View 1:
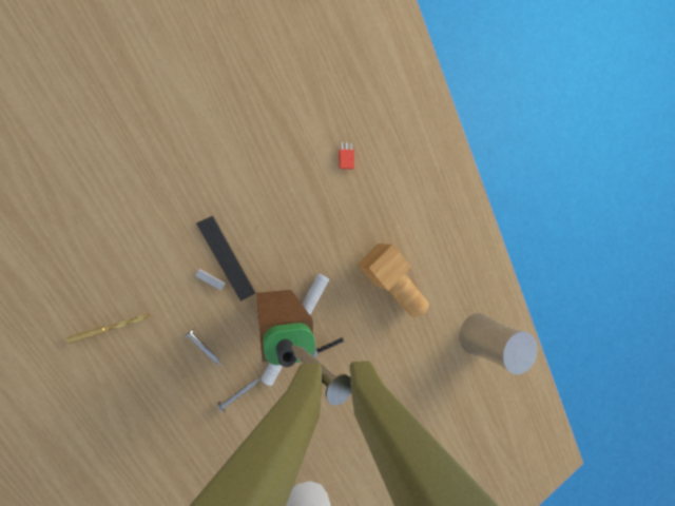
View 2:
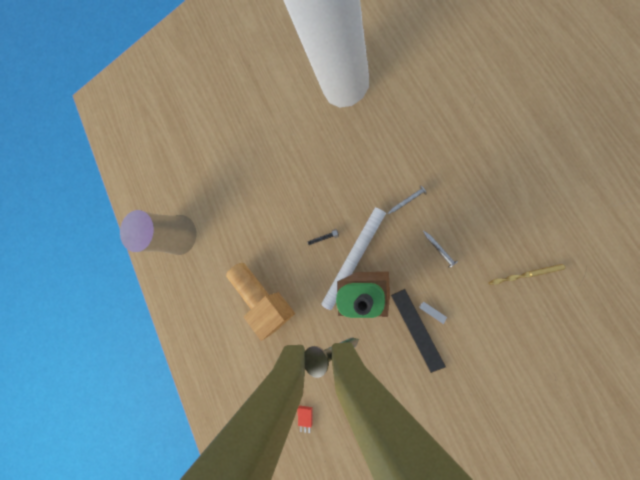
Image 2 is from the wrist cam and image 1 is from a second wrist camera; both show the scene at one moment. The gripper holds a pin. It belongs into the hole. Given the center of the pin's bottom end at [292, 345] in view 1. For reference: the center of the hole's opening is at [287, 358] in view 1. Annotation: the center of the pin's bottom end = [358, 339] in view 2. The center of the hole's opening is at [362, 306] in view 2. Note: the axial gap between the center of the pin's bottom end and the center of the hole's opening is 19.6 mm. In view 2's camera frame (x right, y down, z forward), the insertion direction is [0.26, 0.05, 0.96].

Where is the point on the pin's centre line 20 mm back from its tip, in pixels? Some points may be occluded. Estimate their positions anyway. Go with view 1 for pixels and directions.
[310, 362]

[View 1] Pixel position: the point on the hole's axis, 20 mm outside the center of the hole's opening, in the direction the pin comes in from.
[292, 373]

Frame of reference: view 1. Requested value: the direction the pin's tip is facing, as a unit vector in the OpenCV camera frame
[-0.54, -0.11, 0.83]

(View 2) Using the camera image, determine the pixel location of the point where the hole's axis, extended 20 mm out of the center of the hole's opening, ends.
[358, 312]

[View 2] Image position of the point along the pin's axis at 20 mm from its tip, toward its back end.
[342, 347]

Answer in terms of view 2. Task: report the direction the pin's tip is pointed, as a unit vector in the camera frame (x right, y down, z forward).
[0.52, 0.11, 0.85]

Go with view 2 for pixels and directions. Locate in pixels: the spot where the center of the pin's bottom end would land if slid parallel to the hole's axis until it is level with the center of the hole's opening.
[362, 330]

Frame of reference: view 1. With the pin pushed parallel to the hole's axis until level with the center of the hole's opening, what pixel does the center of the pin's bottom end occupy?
[287, 333]

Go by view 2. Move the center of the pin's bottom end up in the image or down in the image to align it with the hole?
Up

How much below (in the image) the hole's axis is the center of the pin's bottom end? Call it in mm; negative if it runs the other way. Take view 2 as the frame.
+14.9

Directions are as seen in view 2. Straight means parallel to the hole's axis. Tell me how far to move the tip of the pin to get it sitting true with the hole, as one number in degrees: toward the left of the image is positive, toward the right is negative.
16°

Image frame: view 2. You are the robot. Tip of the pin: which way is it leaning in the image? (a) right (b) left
a

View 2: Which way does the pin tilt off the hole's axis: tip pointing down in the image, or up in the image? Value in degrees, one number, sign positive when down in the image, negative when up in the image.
+3
